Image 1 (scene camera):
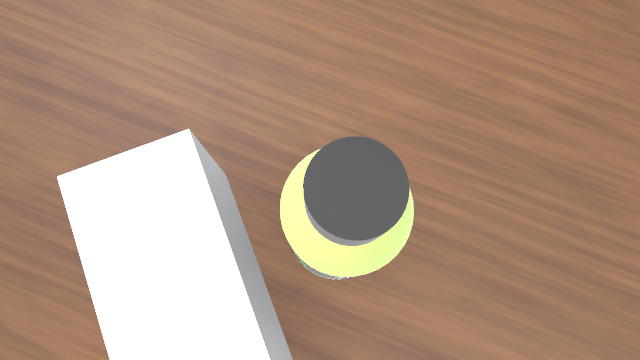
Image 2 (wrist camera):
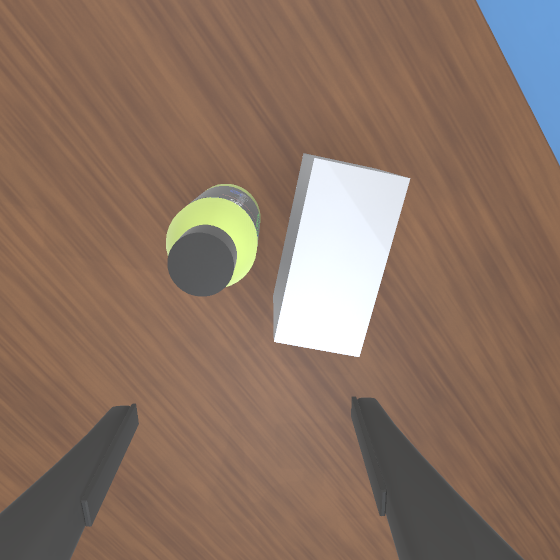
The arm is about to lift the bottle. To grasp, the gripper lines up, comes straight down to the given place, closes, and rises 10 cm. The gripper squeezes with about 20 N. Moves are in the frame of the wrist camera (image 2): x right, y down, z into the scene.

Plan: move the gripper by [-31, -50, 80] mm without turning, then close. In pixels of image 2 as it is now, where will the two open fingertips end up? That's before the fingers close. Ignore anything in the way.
[125, 255] and [258, 251]

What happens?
It's held firmly, and lifts cleanly.

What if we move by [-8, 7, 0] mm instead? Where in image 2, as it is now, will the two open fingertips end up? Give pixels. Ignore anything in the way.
[110, 436] and [323, 429]

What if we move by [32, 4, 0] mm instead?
[247, 426] and [460, 419]

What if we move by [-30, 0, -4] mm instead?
[27, 417] and [247, 410]

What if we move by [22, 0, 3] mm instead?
[215, 410] and [423, 403]
